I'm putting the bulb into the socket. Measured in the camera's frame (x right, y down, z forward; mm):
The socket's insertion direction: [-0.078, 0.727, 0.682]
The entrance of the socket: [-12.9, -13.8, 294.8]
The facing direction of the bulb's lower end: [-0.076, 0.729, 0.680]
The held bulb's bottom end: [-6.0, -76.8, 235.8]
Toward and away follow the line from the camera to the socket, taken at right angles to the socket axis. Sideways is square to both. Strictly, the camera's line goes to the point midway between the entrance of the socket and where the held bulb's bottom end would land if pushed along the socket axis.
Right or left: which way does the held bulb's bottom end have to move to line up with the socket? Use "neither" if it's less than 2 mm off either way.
neither
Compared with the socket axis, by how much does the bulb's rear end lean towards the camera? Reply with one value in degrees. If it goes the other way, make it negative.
0
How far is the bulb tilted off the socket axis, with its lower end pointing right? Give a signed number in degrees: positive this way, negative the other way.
0
